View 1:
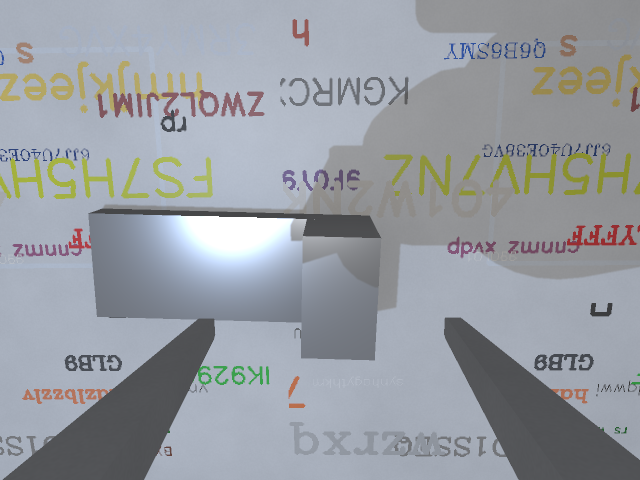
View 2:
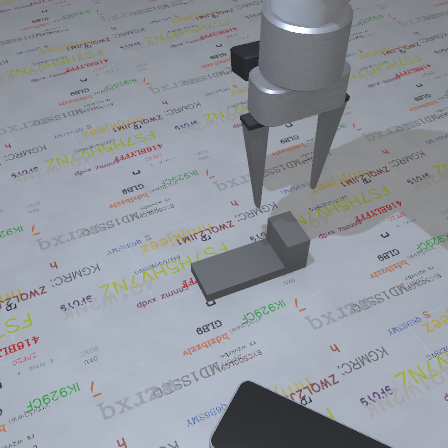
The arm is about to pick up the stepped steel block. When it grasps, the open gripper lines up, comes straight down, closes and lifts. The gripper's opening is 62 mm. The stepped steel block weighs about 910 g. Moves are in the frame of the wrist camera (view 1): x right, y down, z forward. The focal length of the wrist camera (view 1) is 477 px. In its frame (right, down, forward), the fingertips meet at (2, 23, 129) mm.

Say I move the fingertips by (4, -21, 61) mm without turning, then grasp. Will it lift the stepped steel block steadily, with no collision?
Yes.

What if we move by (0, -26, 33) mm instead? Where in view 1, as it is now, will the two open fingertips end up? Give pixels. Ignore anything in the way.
(236, 231) and (418, 230)

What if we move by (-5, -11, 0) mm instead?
(194, 285) and (424, 284)
